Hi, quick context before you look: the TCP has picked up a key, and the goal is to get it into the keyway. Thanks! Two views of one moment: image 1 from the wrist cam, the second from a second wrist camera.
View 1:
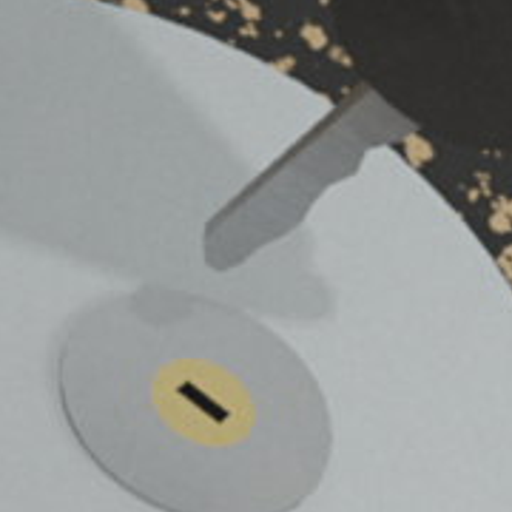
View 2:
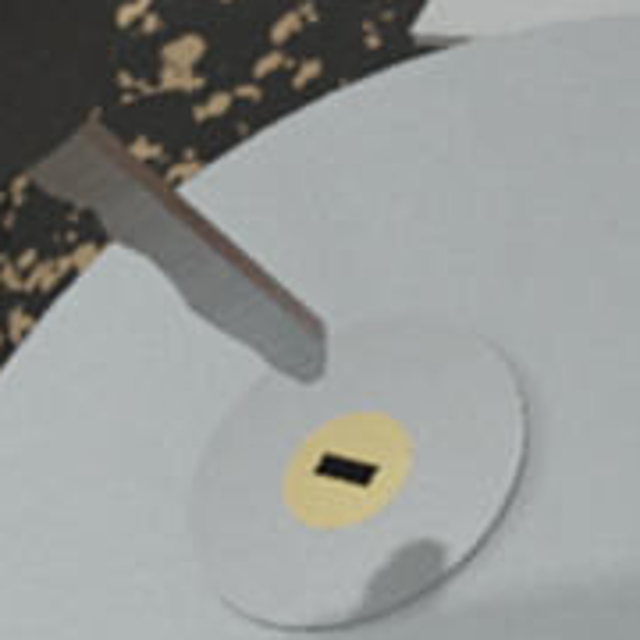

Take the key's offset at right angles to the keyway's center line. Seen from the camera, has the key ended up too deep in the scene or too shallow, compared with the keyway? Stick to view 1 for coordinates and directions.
Too deep
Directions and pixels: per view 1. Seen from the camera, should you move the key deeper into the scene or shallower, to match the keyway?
Shallower
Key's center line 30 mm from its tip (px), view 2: (57, 148)
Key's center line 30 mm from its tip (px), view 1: (393, 104)
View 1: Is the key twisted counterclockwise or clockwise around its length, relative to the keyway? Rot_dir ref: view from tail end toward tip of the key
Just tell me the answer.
Counterclockwise
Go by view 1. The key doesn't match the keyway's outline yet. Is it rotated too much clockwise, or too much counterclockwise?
It's rotated too much counterclockwise.
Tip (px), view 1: (213, 260)
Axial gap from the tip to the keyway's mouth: 19 mm
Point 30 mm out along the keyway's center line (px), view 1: (291, 229)
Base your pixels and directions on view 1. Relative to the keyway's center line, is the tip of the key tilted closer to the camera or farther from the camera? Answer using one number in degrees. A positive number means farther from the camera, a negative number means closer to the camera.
0
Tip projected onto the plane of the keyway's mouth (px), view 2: (397, 489)
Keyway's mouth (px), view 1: (203, 402)
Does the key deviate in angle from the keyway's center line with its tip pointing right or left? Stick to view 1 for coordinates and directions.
Left
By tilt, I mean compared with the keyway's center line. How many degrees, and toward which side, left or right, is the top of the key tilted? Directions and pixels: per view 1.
16 degrees, right
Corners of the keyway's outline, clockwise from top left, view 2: (324, 451), (381, 466), (368, 489), (311, 474)
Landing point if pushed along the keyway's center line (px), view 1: (164, 367)
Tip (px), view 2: (316, 370)
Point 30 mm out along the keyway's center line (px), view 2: (206, 271)
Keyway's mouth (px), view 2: (346, 470)
